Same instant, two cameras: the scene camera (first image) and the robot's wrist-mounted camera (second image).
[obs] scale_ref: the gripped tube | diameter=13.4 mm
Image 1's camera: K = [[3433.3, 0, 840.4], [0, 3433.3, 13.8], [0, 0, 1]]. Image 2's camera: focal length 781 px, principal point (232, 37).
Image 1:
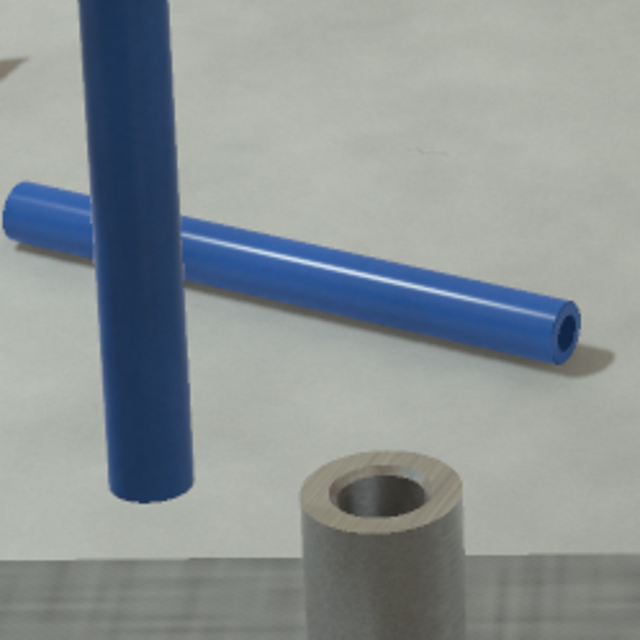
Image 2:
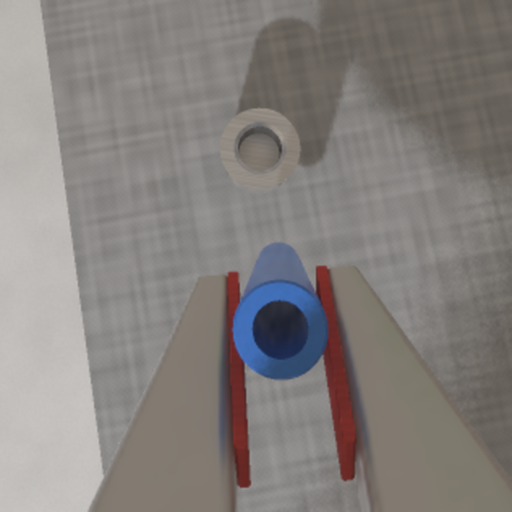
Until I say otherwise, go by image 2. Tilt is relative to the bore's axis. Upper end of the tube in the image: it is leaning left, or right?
left

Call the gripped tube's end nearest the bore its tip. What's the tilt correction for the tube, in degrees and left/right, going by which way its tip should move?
2° left

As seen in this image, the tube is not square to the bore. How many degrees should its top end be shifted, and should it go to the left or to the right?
2 degrees, to the right

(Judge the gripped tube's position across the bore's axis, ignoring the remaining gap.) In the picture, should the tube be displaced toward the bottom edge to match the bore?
No

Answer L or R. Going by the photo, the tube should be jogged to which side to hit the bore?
L

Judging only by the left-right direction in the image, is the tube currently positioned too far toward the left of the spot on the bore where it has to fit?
No
